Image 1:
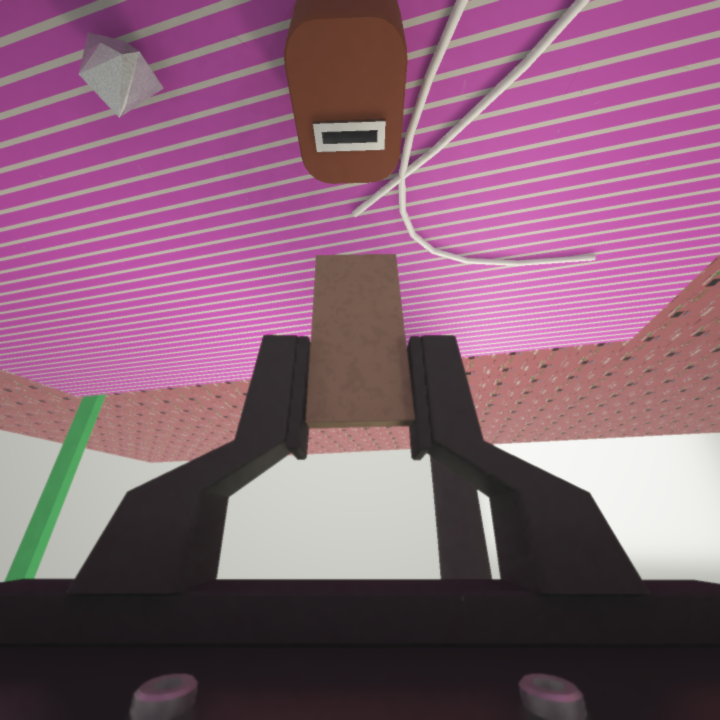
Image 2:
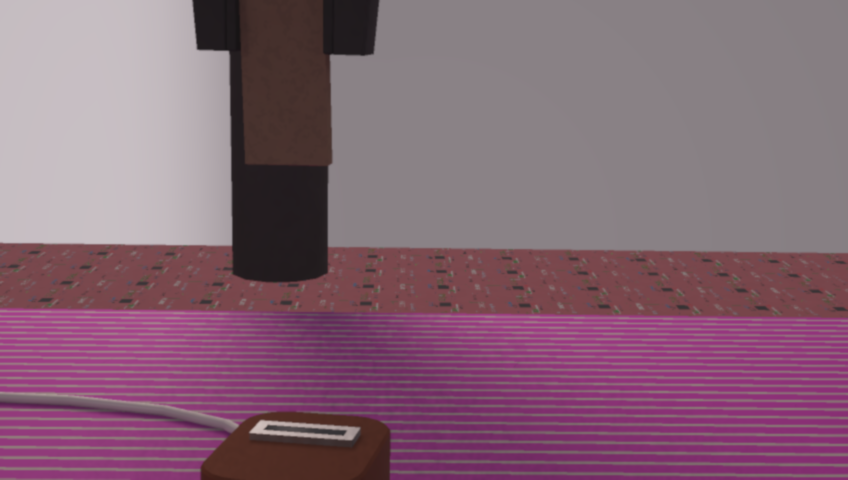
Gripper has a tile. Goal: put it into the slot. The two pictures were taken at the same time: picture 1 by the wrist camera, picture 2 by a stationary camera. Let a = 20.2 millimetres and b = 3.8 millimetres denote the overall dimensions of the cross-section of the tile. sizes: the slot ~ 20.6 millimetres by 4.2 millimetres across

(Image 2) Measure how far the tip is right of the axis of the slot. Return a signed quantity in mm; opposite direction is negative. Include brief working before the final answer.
Tip at (288, 164), slot at (305, 430)
Gap along the axis ≈ 67.2 mm
Pushed straight in, it lands at (290, 436)
Its miss has a component of 15.1 px left
Scale that way ≈ 4.07 px/mm
Offset = 15.1 / 4.07 = 3.7 mm
So: -3.7
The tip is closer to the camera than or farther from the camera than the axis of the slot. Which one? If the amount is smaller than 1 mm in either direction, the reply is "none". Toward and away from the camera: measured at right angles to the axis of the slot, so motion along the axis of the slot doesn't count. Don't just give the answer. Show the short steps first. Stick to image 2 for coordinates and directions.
Image 2: tip at (288, 164), slot at (305, 430)
Image 1: tip at (356, 259), slot at (349, 137)
Let g be the gap along the axis, d the offset away from image 2's camera, and s the offset to the right in image 2
s ≈ -3.7 mm
In image 2 it looks 62.1 mm out along the axis: 0.95 g + 0.33 d = 62.1
In image 1 it looks 25.8 mm out along the axis: 0.46 g + 0.84 d + 0.3 s = 25.8
Solving: g = 67.0 mm, d = -4.6 mm
So: closer
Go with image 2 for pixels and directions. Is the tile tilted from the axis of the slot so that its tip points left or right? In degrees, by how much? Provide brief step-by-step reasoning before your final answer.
Tip at (288, 164)
30 mm back along its center line: (285, 35)
If it were straight, that would be at (288, 35)
The difference has a component of 3.2 px left
At about 4.36 px/mm, that's 3.2 / 4.36 = 0.7 mm
Its back end leans asin(0.7 / 30) = 1° that way, so its tip points right
So: 1° right
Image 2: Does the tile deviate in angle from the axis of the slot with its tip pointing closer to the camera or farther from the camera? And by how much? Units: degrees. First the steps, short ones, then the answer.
If it were straight, the tile would be seen about 83° from end-on
It's seen about 82° from end-on
Its back end leans 83 - 82 = 1° closer to the camera, so its tip points farther from the camera
So: 1° farther
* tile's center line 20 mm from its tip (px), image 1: (357, 322)
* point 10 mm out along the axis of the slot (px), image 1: (349, 152)
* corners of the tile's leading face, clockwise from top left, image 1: (315, 254), (395, 253), (394, 264), (317, 265)
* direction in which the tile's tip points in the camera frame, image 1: [-0.02, -0.87, 0.49]
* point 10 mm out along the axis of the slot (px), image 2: (305, 391)
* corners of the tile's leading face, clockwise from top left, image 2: (245, 164), (250, 161), (332, 163), (328, 166)
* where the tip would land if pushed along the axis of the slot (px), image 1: (355, 120)
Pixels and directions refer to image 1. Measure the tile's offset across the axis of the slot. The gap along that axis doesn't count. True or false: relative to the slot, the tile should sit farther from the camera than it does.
True
